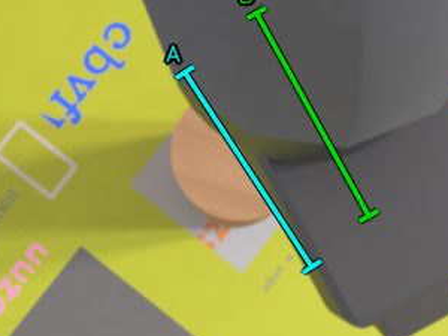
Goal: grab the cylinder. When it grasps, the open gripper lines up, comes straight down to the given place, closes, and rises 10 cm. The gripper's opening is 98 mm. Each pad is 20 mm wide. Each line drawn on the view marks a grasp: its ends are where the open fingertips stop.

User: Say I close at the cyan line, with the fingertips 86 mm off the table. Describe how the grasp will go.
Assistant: It's held firmly, and lifts cleanly.
